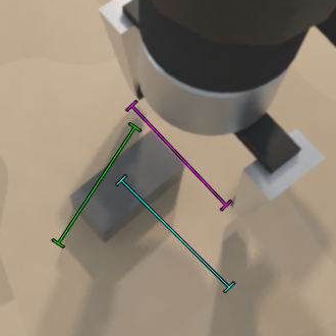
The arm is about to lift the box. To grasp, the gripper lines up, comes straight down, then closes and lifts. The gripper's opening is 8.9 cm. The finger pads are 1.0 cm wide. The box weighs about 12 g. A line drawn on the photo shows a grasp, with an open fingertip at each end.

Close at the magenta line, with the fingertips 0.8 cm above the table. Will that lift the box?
No.
